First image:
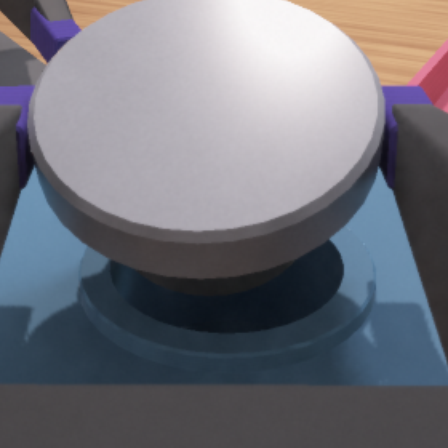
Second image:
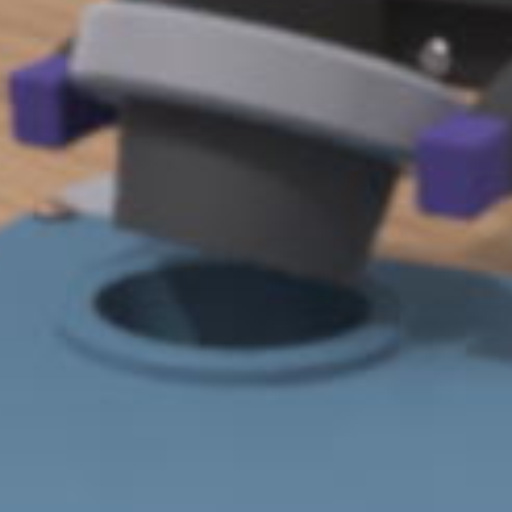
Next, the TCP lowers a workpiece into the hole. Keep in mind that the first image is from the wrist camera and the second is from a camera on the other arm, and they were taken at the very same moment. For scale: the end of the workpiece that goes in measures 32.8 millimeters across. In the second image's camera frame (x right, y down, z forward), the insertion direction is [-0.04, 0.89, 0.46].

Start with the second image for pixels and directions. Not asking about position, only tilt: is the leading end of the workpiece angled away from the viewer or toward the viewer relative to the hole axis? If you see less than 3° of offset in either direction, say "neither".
Toward
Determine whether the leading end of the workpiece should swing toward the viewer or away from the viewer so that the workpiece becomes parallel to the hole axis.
Away
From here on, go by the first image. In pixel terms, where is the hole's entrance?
[226, 262]
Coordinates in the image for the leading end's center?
[211, 211]
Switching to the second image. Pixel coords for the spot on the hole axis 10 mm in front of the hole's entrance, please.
[234, 221]
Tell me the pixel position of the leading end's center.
[235, 258]
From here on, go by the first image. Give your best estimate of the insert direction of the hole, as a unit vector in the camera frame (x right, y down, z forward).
[0.02, 0.91, 0.41]
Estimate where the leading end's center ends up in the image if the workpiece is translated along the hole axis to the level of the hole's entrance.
[212, 250]
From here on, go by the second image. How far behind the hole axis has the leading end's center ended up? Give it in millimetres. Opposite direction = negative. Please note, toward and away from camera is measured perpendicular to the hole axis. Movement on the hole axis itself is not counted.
-3.8
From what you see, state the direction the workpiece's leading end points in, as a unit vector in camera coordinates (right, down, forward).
[-0.24, 0.96, 0.16]
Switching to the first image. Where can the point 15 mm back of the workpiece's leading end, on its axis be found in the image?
[207, 139]
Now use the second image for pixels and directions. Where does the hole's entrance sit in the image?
[232, 303]
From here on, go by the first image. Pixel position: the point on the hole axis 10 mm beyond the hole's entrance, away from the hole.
[226, 201]
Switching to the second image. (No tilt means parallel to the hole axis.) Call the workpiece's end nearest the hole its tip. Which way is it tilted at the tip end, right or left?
left
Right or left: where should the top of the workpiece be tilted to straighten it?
left
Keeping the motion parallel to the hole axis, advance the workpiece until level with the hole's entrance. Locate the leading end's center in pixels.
[234, 313]
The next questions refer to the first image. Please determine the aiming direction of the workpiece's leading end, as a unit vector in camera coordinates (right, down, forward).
[0.05, 0.71, 0.71]
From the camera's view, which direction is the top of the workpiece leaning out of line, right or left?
Left
